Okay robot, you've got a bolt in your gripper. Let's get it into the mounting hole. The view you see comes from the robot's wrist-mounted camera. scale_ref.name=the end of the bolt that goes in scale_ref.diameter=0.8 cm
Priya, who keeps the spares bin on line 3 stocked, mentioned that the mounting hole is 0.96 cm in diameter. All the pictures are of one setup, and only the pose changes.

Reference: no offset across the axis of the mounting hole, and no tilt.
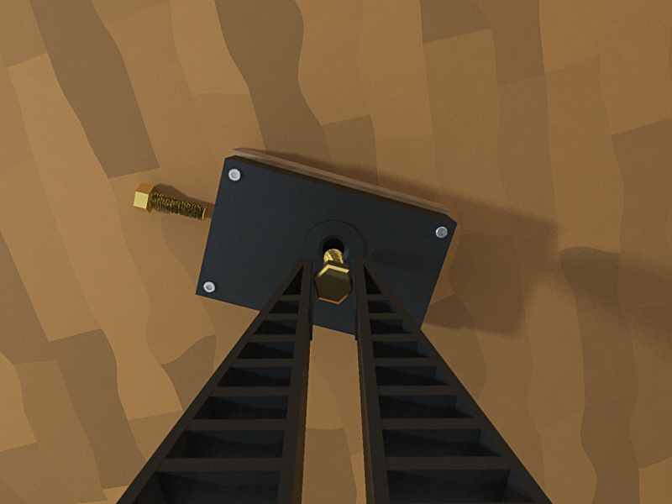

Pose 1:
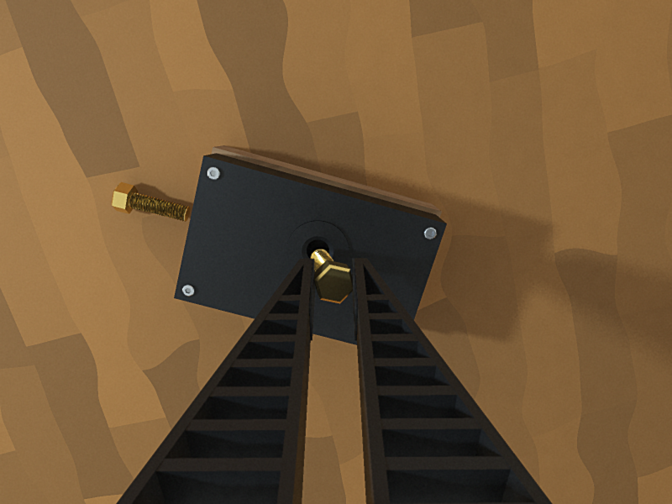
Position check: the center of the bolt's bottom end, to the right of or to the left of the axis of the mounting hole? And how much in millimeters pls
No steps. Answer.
right, 1.1 mm
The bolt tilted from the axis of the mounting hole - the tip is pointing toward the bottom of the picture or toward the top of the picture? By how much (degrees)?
0°
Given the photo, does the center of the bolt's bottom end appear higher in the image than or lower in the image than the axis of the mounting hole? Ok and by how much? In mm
lower, 1.4 mm
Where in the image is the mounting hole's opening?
x=317, y=251

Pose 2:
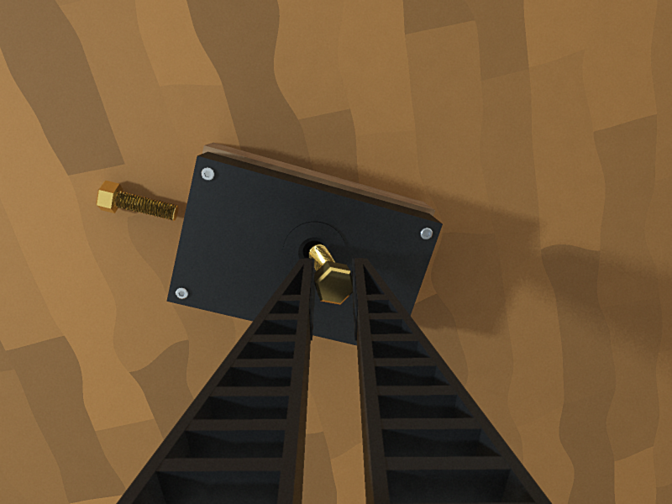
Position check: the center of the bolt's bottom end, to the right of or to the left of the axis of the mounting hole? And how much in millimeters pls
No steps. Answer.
right, 1.7 mm
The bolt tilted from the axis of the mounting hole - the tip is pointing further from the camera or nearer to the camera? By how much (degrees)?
nearer, 4°
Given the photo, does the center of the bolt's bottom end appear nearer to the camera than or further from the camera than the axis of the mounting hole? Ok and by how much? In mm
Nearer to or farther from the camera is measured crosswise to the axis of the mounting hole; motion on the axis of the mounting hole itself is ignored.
nearer, 0.6 mm
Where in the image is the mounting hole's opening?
x=314, y=252

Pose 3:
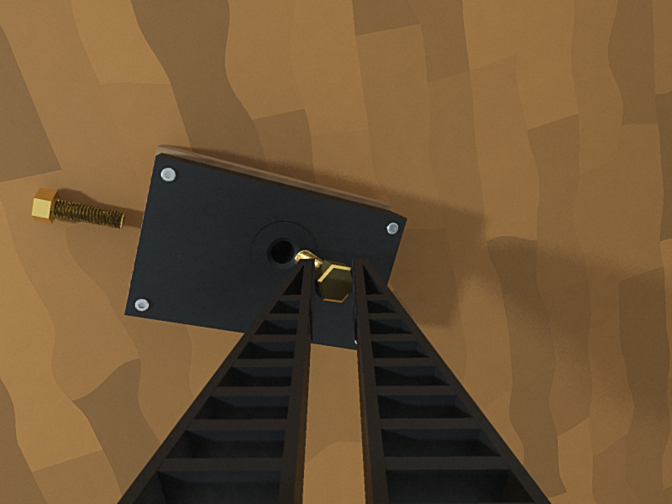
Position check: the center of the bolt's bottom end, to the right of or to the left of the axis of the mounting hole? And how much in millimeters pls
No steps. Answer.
right, 7.8 mm
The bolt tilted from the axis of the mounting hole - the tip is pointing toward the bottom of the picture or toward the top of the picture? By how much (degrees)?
0°
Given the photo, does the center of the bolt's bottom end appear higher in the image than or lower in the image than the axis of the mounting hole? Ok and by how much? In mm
lower, 2.5 mm
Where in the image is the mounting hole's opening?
x=283, y=253

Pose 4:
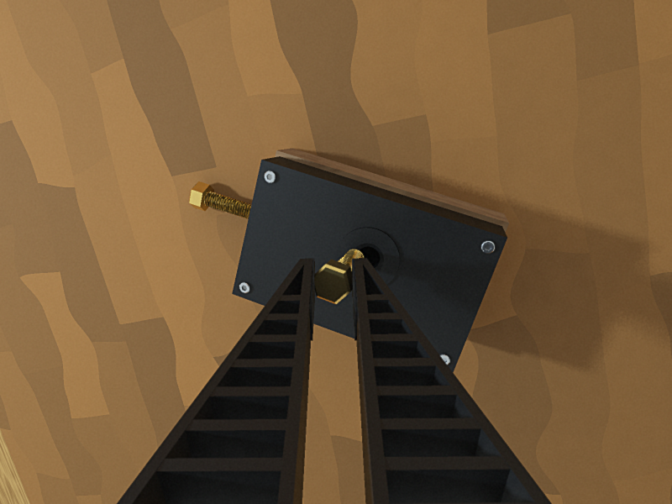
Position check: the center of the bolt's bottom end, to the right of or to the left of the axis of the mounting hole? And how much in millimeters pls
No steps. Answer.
left, 4.7 mm
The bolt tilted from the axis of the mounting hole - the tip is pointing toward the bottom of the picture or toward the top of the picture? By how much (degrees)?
0°
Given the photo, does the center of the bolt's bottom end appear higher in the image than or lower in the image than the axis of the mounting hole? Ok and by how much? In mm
higher, 0.7 mm
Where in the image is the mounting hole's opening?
x=367, y=259

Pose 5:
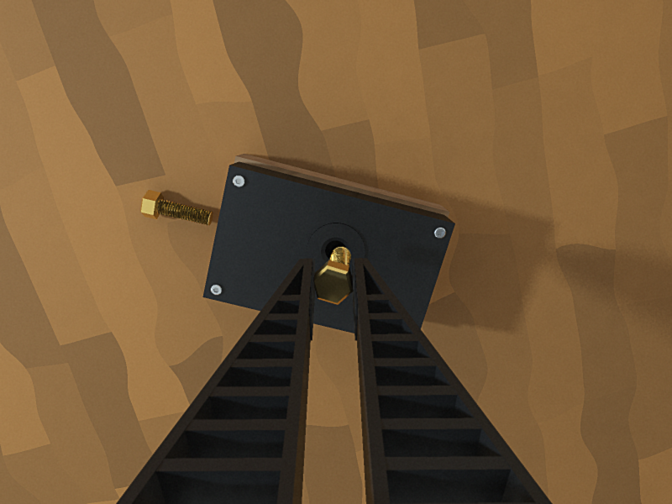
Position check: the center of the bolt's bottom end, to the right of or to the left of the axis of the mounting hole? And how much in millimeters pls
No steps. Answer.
right, 2.2 mm
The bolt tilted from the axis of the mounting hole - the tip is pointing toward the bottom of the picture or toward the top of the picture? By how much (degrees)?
up, 2°
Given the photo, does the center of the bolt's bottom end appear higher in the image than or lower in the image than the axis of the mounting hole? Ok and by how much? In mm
higher, 3.5 mm
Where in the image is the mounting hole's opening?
x=335, y=251

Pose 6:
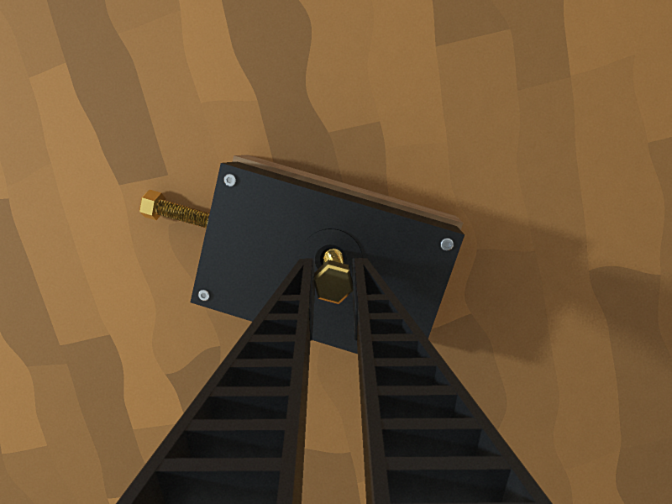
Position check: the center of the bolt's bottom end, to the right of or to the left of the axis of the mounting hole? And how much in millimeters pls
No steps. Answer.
right, 1.3 mm
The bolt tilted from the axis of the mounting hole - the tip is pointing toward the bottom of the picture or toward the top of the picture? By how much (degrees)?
up, 2°
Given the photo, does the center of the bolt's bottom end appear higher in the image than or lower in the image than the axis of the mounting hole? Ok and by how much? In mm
higher, 1.3 mm
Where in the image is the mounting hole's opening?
x=330, y=260

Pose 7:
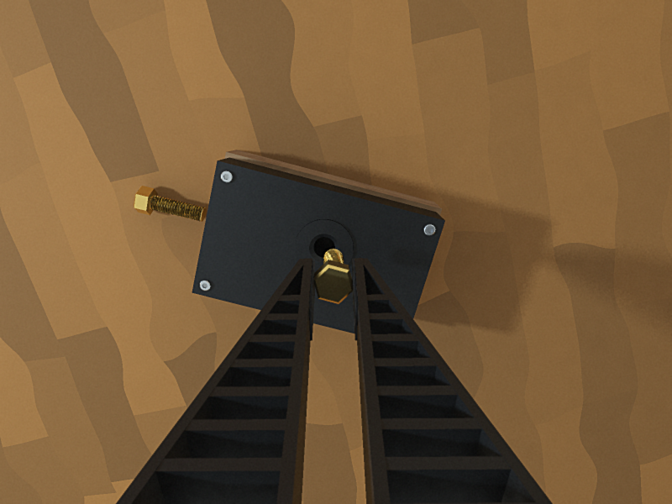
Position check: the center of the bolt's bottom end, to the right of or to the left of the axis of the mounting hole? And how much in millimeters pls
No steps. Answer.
right, 4.8 mm
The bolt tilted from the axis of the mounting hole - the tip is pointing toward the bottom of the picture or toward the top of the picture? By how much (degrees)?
0°
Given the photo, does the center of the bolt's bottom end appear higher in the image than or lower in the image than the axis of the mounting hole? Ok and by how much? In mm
higher, 0.7 mm
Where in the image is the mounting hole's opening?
x=324, y=248
